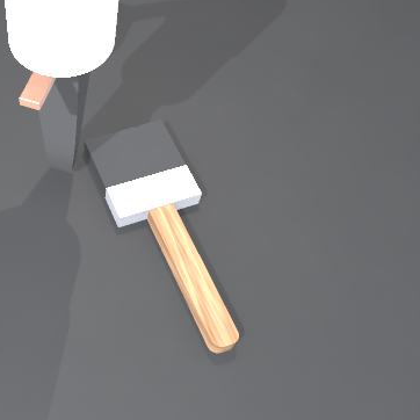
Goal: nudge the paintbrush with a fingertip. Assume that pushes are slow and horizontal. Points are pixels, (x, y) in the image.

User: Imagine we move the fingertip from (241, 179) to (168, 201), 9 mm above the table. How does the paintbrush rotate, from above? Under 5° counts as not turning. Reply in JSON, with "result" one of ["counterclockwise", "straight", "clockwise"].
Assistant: {"result": "straight"}

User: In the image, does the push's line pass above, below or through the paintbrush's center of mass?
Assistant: Through it

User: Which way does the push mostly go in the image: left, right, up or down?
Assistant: left
